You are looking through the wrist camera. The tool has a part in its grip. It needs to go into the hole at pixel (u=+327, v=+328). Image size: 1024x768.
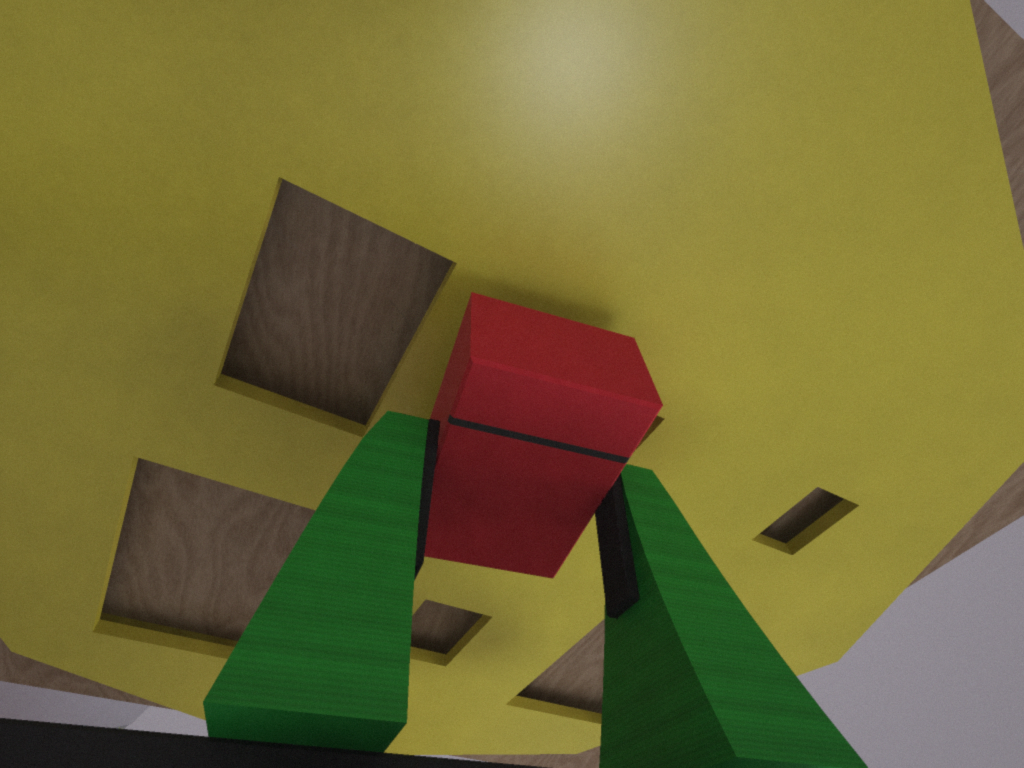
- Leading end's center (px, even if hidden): (513, 410)
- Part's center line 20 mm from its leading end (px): (519, 486)
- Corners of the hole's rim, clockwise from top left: (278, 176), (456, 263), (362, 437), (213, 385)
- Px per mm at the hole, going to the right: 5.6
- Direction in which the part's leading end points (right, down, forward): [-0.04, -0.60, 0.80]
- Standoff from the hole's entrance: 7.4 mm
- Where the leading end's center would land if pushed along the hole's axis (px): (510, 387)
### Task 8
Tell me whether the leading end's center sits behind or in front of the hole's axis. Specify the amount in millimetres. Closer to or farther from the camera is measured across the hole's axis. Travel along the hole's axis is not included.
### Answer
Behind, 8.9 mm
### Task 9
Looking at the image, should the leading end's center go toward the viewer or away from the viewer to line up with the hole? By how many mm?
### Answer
Toward, 8.9 mm
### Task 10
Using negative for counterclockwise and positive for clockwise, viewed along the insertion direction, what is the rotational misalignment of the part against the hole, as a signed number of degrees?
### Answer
-11°
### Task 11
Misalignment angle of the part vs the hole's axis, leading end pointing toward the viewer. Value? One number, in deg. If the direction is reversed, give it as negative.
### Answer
0
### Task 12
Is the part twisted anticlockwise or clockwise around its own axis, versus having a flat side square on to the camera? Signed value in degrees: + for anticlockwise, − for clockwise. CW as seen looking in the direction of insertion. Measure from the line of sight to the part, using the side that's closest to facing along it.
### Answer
-23
